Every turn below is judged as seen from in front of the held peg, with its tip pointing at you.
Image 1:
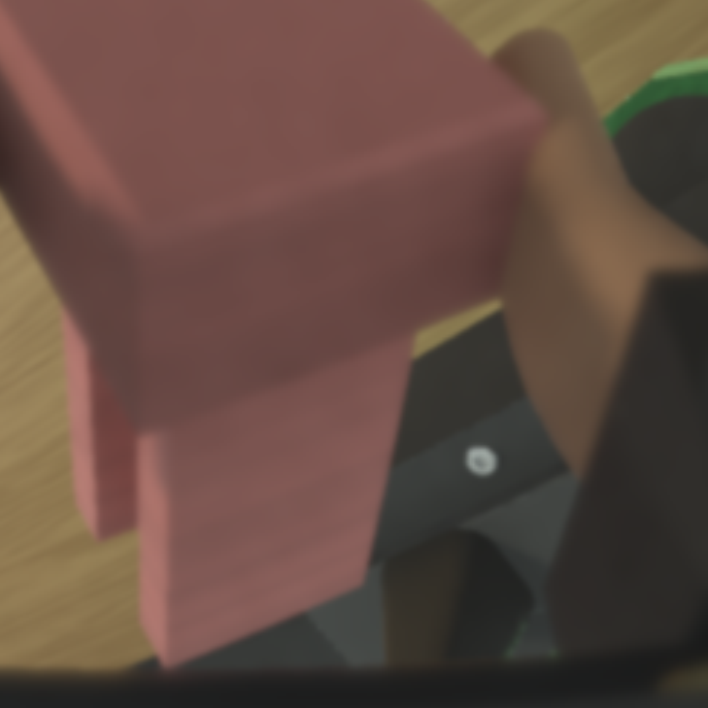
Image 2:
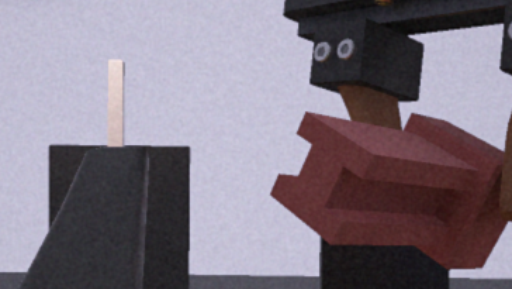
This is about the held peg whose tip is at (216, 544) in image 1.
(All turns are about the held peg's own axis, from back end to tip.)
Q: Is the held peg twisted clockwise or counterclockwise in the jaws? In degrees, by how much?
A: Clockwise, 26°
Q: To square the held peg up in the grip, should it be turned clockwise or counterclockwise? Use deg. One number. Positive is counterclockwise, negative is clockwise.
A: +26
